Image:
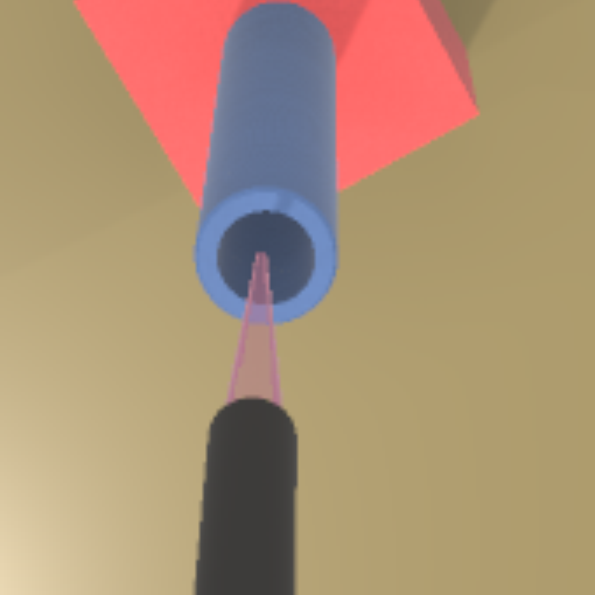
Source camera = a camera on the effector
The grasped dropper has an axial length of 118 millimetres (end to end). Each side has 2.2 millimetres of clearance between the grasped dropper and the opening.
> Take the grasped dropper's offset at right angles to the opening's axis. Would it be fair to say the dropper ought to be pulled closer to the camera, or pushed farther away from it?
pushed
